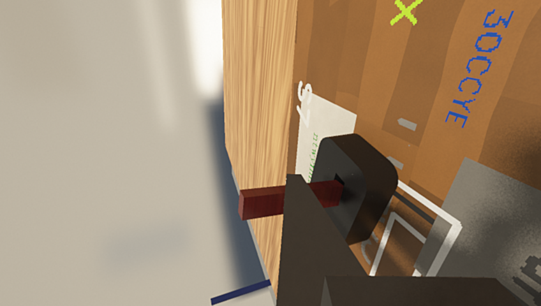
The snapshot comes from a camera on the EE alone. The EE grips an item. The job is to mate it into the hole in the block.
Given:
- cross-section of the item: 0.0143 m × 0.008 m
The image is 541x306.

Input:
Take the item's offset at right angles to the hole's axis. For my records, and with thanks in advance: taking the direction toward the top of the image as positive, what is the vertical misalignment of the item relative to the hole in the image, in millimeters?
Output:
-3 mm
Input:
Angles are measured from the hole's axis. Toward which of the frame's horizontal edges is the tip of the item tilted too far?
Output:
Toward the bottom edge
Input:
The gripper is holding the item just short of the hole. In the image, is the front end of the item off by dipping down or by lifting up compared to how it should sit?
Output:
down
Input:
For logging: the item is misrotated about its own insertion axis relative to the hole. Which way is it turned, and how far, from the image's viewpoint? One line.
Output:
counterclockwise 13 degrees
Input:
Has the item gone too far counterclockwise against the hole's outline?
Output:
Yes
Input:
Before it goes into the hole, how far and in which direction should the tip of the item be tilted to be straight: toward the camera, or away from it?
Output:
5° toward the camera
